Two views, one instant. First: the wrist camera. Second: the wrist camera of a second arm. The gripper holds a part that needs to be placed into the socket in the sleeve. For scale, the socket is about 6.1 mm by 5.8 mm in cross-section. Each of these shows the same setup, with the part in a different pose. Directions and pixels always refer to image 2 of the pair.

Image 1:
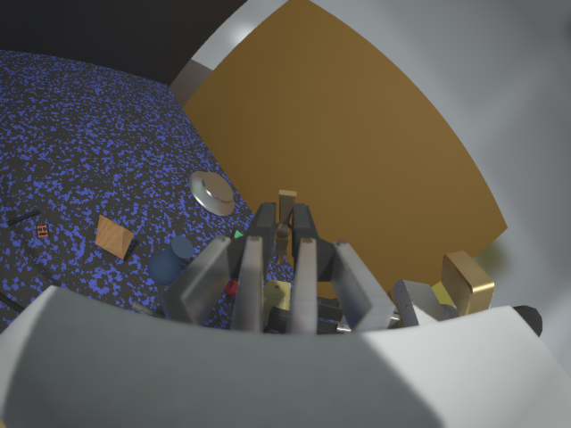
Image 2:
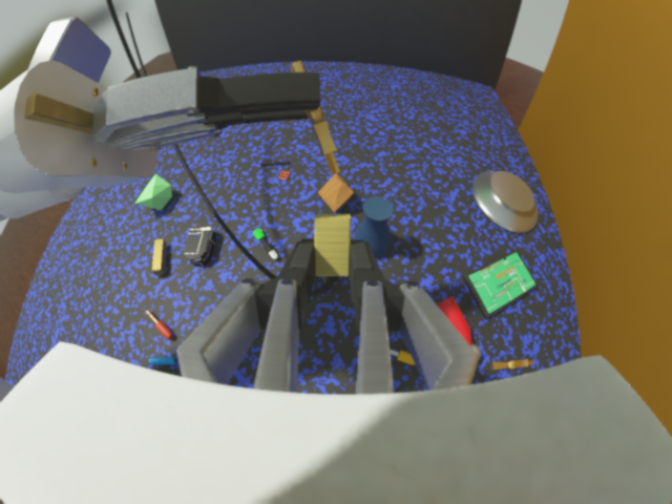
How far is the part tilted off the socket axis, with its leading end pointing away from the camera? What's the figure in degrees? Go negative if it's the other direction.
+8

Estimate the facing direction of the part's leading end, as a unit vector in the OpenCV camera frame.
[0.33, 0.87, 0.37]

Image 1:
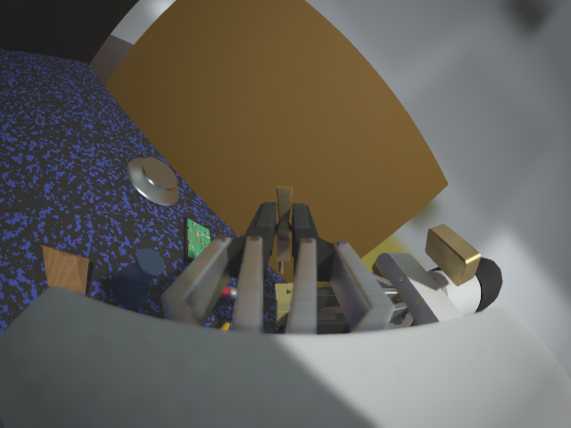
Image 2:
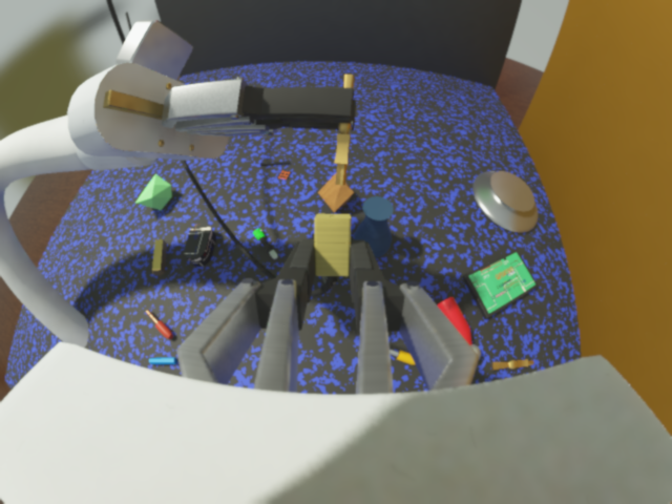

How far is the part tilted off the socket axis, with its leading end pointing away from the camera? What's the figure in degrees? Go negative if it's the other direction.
0

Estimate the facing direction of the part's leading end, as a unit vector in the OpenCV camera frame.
[-0.09, 0.96, 0.25]

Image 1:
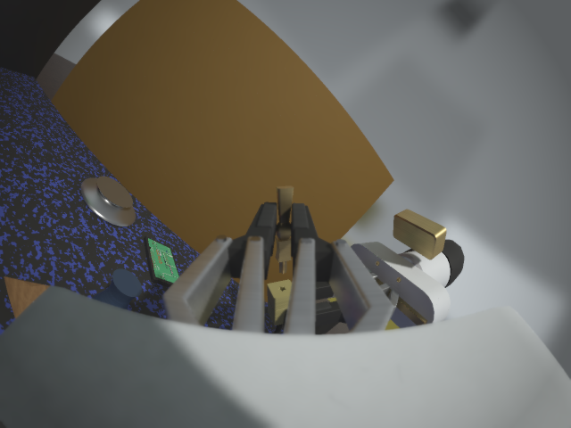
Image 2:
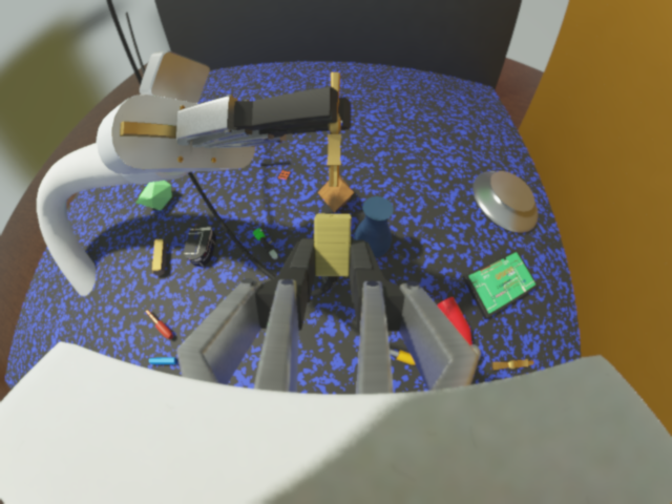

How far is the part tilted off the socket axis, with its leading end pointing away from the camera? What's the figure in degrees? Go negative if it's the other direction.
0

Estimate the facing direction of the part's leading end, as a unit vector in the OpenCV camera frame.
[-0.02, 0.97, 0.25]

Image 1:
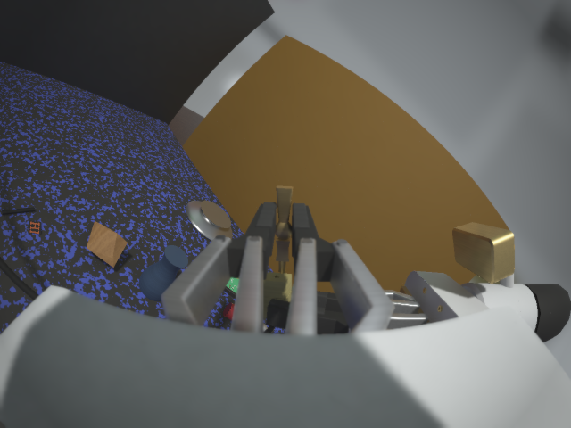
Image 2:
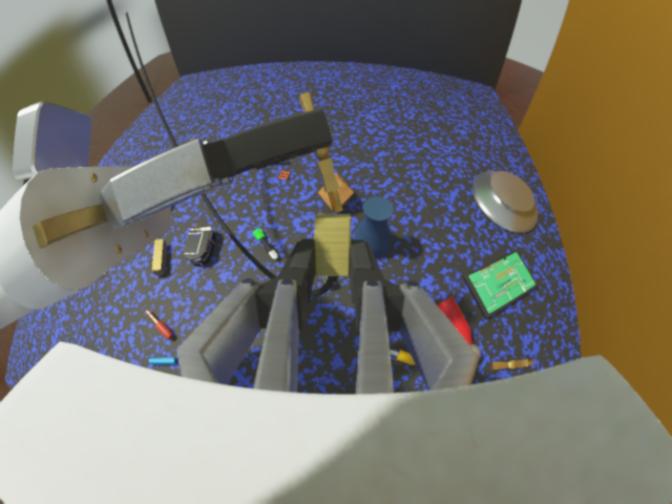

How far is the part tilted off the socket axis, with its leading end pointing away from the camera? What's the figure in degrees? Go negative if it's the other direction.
+6

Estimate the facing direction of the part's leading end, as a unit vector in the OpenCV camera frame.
[0.27, 0.90, 0.34]

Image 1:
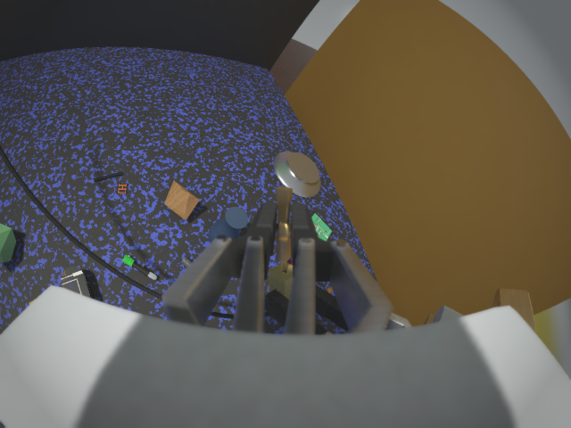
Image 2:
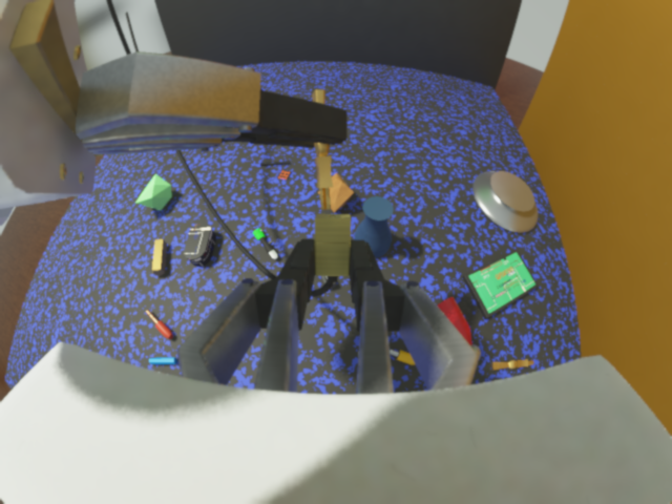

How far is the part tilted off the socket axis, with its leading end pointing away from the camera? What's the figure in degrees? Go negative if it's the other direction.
+3

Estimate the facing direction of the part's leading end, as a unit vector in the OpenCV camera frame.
[0.06, 0.95, 0.30]
